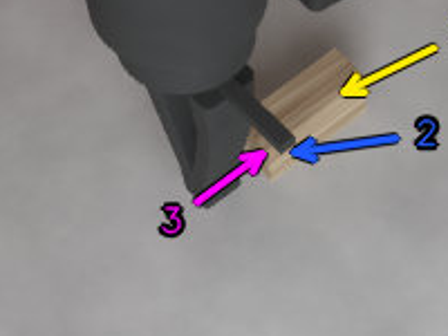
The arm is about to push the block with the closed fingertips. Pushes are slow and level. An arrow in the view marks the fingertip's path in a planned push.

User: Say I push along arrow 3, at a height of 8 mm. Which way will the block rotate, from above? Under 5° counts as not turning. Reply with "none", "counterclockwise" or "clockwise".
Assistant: none
